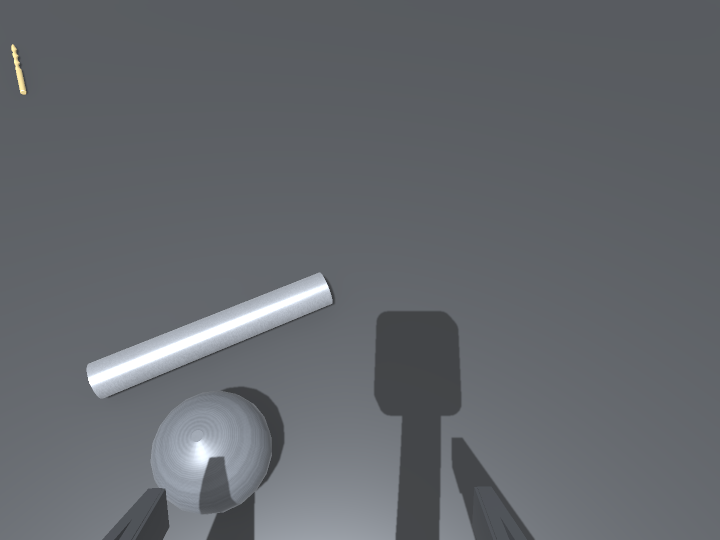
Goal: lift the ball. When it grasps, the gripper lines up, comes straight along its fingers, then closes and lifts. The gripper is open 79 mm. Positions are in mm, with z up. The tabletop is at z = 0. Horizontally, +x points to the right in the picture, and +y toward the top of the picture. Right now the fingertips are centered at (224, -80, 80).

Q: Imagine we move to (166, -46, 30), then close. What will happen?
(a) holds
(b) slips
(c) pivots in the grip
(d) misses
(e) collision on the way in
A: a

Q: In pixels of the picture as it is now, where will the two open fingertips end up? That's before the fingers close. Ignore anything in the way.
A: (79, 426) and (284, 425)

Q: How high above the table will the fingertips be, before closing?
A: 30 mm

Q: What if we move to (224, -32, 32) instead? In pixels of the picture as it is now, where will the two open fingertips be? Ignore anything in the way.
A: (234, 387) and (433, 386)
